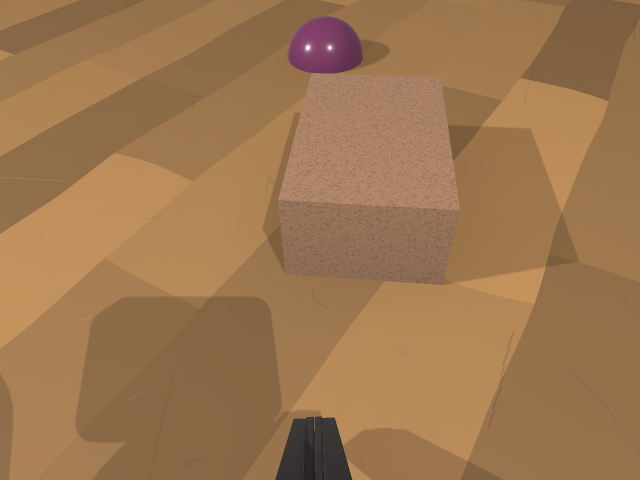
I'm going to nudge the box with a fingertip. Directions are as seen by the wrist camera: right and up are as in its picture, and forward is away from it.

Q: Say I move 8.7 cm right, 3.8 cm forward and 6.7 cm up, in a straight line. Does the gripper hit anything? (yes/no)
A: no

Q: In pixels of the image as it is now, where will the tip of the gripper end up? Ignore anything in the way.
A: [570, 191]

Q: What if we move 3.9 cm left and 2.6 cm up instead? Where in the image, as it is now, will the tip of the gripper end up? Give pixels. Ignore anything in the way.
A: [165, 332]
